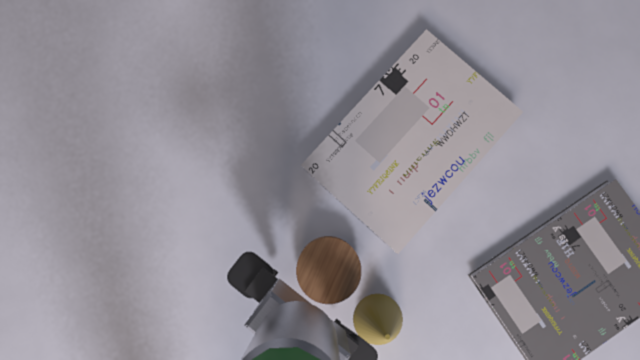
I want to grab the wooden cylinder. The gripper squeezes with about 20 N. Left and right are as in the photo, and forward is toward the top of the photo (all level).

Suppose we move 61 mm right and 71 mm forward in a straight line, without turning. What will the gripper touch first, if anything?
The book
